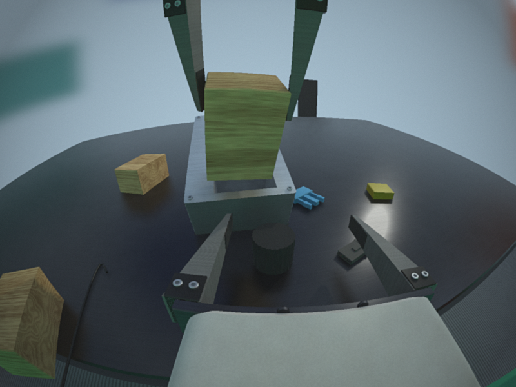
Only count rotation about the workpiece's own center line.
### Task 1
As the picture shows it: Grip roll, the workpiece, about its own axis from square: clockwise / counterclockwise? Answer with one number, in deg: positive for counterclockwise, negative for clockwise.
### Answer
23.7
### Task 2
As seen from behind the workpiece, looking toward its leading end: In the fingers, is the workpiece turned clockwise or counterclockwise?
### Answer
Counterclockwise
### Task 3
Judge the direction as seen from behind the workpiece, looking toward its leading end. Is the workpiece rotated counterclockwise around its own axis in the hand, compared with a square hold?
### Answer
Yes
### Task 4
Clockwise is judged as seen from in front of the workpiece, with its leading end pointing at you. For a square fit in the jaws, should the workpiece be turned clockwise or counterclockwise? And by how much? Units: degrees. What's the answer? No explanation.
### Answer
23.7° counterclockwise
